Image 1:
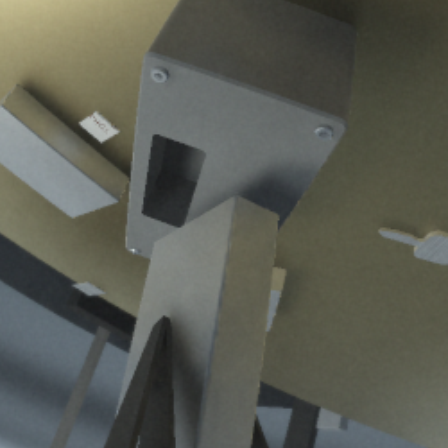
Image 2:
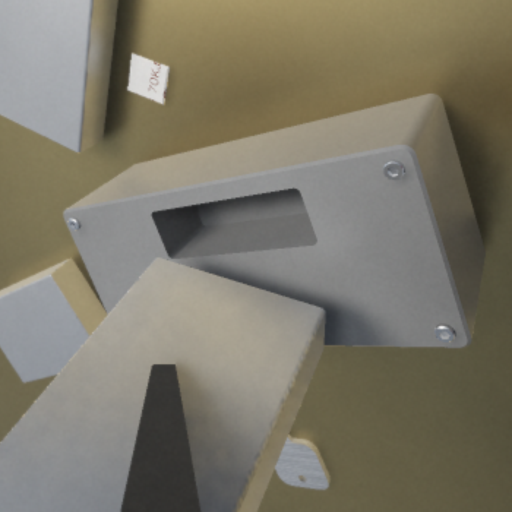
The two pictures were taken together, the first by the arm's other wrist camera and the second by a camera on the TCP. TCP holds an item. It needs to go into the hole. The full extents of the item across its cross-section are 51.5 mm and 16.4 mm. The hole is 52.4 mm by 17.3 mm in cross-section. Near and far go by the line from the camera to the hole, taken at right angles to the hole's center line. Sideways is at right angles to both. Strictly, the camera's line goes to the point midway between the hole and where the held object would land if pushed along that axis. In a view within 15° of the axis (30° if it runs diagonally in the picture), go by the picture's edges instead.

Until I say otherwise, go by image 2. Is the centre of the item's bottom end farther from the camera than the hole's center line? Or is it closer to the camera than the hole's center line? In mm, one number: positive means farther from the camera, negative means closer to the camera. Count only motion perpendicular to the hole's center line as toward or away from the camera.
9.2

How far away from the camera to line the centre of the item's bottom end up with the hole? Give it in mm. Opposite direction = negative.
-9.2

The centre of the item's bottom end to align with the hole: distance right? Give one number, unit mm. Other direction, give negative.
-15.4

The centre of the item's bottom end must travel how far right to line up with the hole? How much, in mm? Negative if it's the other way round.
-15.4

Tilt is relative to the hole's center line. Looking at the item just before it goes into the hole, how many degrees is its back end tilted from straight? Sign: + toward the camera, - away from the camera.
-6°

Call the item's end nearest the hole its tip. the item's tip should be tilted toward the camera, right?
no

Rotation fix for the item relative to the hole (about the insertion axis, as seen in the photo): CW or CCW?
CCW

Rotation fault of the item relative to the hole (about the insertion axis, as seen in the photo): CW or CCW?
CW

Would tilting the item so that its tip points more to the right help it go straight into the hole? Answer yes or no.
yes
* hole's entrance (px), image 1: [169, 187]
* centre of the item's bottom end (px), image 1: [210, 230]
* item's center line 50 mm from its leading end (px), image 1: [183, 380]
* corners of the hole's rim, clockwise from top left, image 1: [153, 132], [207, 151], [182, 229], [141, 214]
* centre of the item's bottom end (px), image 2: [235, 301]
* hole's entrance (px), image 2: [227, 227]
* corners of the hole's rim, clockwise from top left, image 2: [149, 212], [298, 187], [319, 244], [169, 259]
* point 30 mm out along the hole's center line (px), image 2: [174, 282]
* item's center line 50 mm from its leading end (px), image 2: [140, 455]
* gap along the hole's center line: 11.2 mm
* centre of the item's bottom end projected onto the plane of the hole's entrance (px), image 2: [252, 279]
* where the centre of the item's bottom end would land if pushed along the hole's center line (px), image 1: [219, 202]
